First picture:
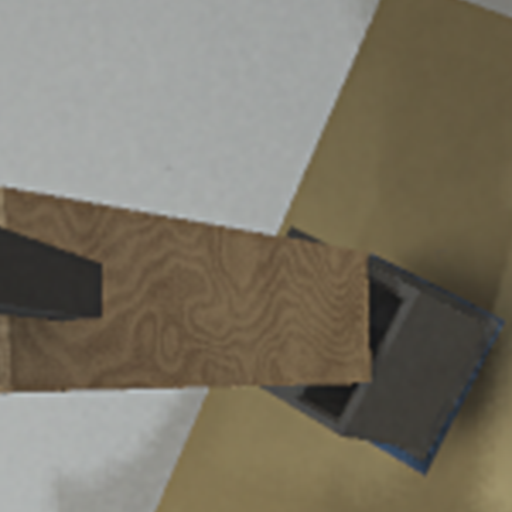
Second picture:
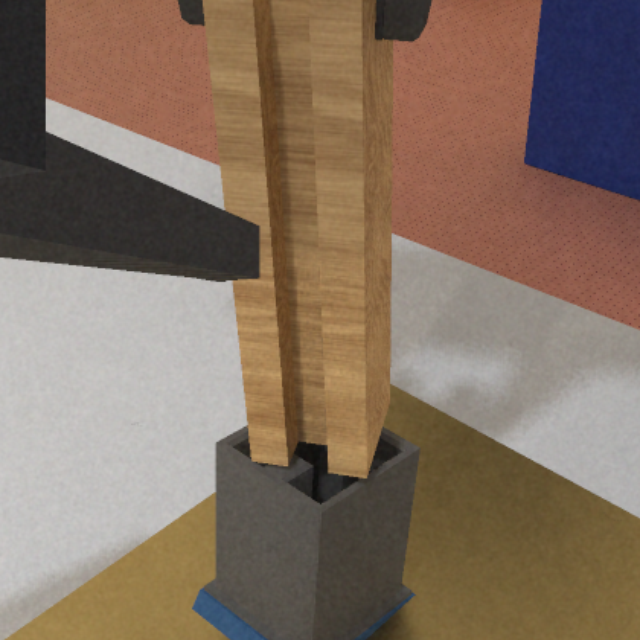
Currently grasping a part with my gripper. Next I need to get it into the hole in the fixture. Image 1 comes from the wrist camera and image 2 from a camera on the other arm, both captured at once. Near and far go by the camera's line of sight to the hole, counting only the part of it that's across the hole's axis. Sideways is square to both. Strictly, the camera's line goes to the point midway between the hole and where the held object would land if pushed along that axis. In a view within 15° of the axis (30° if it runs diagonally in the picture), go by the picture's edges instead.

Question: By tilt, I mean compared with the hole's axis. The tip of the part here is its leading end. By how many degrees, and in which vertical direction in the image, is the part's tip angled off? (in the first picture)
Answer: 8° up
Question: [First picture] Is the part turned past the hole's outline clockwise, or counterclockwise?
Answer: counterclockwise
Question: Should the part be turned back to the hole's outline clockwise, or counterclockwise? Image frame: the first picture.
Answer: clockwise
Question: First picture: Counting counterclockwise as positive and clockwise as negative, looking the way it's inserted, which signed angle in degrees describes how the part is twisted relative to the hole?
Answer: 29°
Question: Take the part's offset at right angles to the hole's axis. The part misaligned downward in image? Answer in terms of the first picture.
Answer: No
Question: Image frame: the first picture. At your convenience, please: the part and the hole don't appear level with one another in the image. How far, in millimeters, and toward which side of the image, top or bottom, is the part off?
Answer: Toward the top, 1.4 mm
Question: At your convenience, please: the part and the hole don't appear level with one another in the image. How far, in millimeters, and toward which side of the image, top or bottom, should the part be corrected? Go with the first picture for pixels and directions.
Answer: Toward the bottom, 1.4 mm
